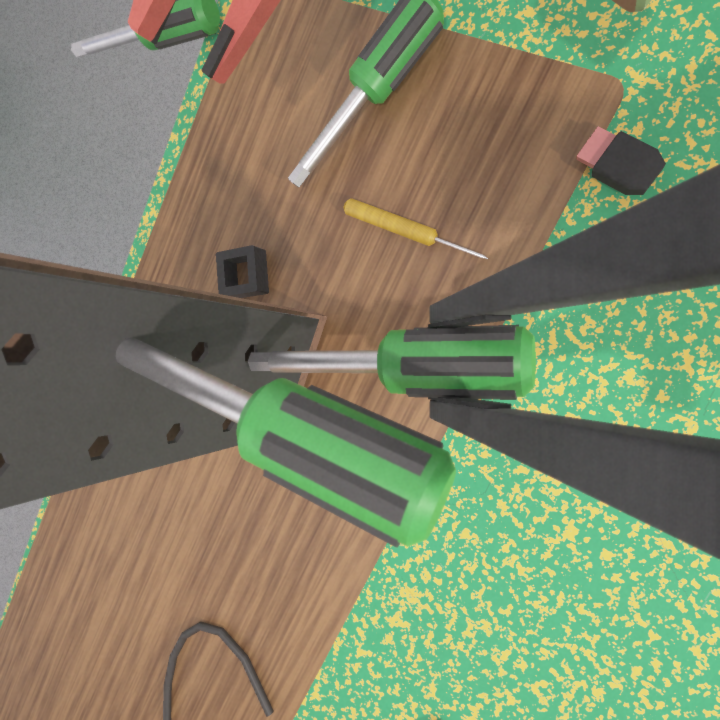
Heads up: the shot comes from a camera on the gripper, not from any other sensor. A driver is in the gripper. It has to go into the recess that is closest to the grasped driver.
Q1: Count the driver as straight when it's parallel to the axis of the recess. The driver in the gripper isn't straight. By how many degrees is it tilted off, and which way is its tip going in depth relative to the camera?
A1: 7°, tip away from the camera

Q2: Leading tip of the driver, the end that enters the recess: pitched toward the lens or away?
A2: Away

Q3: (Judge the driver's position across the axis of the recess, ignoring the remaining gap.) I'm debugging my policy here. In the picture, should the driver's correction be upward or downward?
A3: Upward

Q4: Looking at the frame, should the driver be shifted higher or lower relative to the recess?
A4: Higher

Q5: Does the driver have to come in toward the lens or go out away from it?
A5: in

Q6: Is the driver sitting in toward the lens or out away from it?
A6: out

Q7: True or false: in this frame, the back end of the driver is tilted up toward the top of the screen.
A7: True

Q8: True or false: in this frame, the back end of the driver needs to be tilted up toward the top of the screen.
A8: False
